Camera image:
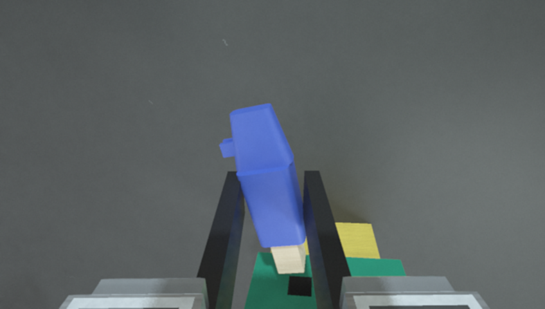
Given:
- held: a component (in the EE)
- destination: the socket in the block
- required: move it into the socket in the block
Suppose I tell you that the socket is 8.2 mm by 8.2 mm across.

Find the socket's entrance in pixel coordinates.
[300, 285]
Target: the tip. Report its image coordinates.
[292, 263]
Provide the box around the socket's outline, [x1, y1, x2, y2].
[287, 275, 312, 296]
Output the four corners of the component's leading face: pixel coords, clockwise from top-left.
[282, 255], [305, 253], [304, 273], [278, 274]
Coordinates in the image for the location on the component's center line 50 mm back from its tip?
[251, 112]
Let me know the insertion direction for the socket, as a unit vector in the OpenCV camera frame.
[0.05, 0.90, 0.43]
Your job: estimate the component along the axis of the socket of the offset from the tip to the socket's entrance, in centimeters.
1.43 cm
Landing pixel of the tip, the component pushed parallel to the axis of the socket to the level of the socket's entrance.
[293, 295]
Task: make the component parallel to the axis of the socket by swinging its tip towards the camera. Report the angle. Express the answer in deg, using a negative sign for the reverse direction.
-0.8
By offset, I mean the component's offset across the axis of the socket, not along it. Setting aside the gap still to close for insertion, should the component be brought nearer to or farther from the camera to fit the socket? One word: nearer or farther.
farther
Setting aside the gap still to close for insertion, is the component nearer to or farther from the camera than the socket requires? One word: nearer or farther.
nearer
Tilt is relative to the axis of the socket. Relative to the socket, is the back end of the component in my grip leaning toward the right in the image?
No
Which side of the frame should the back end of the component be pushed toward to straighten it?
Right
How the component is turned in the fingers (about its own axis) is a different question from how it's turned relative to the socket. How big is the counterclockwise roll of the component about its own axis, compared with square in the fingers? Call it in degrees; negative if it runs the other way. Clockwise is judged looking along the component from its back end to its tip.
-9.8
